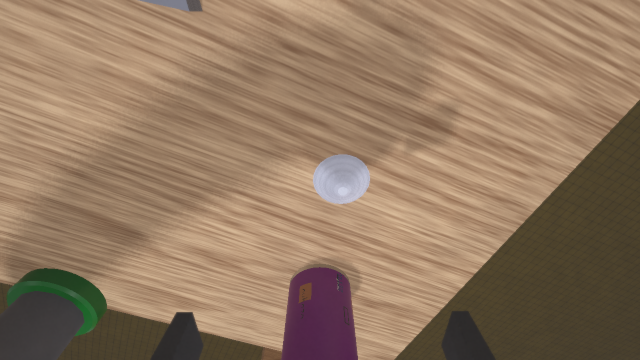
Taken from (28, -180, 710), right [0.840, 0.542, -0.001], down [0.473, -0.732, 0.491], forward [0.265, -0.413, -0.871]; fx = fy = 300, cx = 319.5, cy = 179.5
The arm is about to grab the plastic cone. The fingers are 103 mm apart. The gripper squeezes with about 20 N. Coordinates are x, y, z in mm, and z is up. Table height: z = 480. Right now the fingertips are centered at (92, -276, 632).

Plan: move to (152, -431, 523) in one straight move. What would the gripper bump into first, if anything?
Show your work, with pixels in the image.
Path of the gripper's tip: (322, 329) to (288, 330)
Height above the table: 152 mm to 43 mm
After 148 mm, a finger hits the can at (352, 338).
Answer: The can

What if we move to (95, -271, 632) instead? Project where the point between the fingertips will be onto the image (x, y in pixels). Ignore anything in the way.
(335, 326)

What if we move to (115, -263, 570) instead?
(366, 235)

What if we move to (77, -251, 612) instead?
(325, 243)

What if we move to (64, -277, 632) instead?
(262, 307)

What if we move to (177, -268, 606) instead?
(458, 330)

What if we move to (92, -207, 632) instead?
(439, 215)

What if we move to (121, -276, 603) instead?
(368, 298)

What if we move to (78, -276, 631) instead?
(293, 316)
